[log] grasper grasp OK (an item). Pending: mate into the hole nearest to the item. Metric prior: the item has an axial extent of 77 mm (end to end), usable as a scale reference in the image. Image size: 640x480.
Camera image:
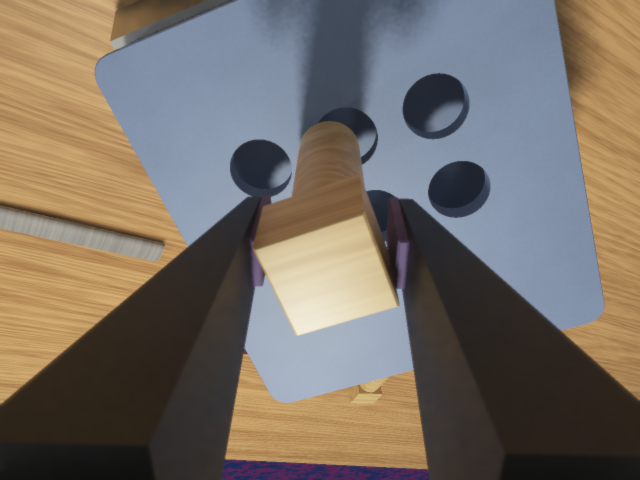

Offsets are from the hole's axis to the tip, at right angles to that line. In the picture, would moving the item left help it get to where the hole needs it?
No
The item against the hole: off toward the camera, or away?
away
